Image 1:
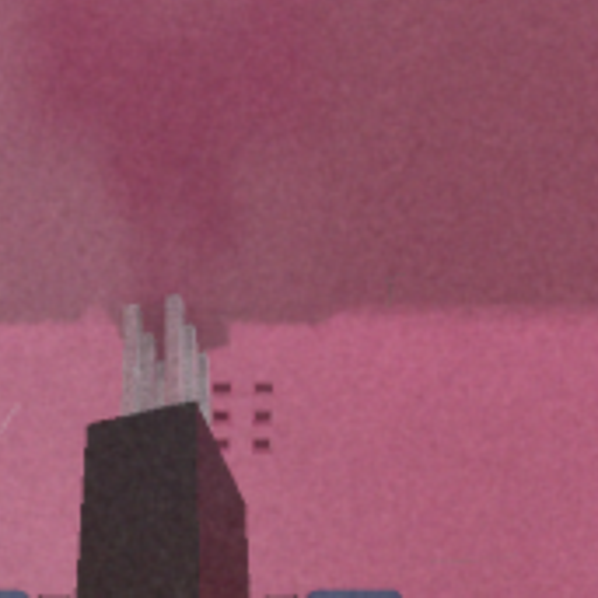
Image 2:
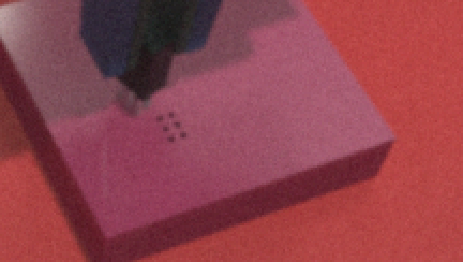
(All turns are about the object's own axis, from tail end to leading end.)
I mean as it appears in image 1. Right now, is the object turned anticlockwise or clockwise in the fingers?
anticlockwise
